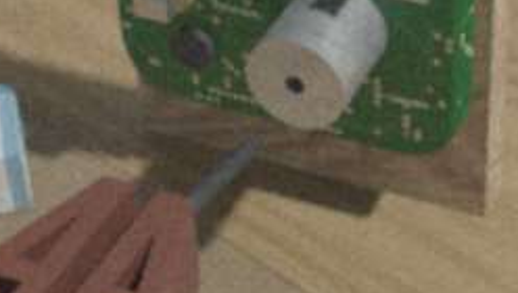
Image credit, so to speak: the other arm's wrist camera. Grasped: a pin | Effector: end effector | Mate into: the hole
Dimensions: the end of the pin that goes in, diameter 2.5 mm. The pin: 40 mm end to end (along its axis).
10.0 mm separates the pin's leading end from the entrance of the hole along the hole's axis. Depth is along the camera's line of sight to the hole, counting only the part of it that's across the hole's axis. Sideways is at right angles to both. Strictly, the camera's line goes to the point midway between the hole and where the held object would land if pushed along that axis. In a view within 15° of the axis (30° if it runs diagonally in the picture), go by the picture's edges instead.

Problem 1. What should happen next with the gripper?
Swing the pin's rear end 6° right and 4° away from the camera, pivoting on its tip. Shift the pin 0.7 mm toward the camera. Then push it straight in.
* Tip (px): (261, 135)
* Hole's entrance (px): (294, 85)
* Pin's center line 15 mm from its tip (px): (199, 197)
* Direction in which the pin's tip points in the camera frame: [0.41, -0.47, 0.78]
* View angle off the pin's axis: 44°
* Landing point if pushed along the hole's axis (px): (294, 89)
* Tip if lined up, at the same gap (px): (261, 130)
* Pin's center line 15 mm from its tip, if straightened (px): (207, 210)
